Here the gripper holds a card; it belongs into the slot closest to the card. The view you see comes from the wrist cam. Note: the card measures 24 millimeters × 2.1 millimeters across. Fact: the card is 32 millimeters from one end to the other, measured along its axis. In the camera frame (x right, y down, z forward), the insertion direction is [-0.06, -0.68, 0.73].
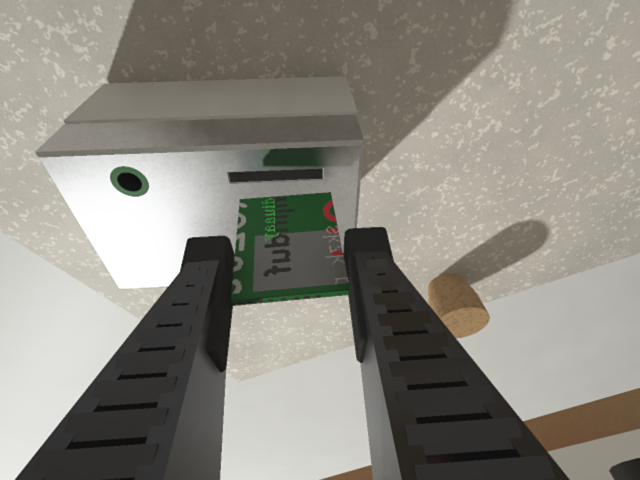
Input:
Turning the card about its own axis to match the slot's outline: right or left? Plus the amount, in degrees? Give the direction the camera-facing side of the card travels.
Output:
right, 1°

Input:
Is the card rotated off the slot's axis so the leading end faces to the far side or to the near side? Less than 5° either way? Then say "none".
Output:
none

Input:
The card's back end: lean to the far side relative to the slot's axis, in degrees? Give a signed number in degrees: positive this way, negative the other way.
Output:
3

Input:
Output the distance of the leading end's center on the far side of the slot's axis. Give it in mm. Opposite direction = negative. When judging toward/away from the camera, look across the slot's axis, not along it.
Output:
3.3

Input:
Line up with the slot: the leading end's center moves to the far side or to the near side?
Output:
near side

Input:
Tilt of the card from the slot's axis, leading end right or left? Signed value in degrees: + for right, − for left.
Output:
-3

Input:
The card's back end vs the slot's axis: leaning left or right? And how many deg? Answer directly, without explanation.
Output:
right, 3°
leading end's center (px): (285, 198)
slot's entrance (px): (276, 176)
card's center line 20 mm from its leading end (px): (288, 254)
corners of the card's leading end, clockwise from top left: (239, 198), (330, 191), (330, 197), (241, 204)
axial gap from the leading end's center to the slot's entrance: 5.3 mm
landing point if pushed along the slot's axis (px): (286, 186)
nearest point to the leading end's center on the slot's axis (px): (275, 187)
